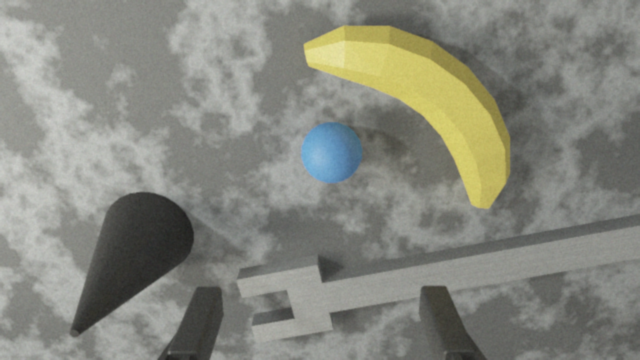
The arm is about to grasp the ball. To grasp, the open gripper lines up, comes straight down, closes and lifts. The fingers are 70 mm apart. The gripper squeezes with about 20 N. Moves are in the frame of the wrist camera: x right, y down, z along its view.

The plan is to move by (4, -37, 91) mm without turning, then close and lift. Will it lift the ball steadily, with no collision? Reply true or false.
false

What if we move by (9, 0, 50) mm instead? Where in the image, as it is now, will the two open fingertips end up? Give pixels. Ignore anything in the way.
(265, 273) and (415, 272)

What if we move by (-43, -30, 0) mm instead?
(103, 216) and (299, 215)
